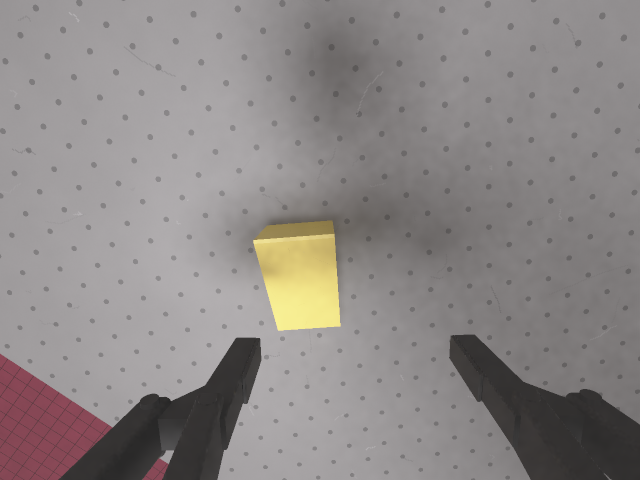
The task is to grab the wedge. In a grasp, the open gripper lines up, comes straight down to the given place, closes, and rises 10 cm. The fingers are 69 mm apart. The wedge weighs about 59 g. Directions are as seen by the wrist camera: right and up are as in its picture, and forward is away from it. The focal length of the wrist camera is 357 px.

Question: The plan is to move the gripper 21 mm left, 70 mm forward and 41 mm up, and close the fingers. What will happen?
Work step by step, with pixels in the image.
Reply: Open fingertips: (243, 239) and (366, 236)
Their height above the table: 19 mm
Way in: clear.
The fingers overlap it by 24 mm from their tips.
Width at the pads: 39 mm
Once gripped, the pads press on it head-on.
Weight: about 59 g
Center of mass: (301, 267), 19 mm horizontally from the middle of where it's gripped
The pads can hold that.
Answer: It's held firmly, and lifts cleanly.

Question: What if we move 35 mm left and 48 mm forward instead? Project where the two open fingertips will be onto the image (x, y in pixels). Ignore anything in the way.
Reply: (206, 319) and (343, 317)

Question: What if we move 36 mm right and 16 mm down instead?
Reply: (358, 391) and (547, 389)

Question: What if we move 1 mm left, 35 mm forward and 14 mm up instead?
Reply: (270, 296) and (419, 294)

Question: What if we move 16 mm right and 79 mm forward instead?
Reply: (310, 307) and (427, 306)

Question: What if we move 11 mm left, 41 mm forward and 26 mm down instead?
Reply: (253, 377) and (396, 375)

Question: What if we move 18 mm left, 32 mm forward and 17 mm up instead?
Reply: (232, 289) and (384, 287)
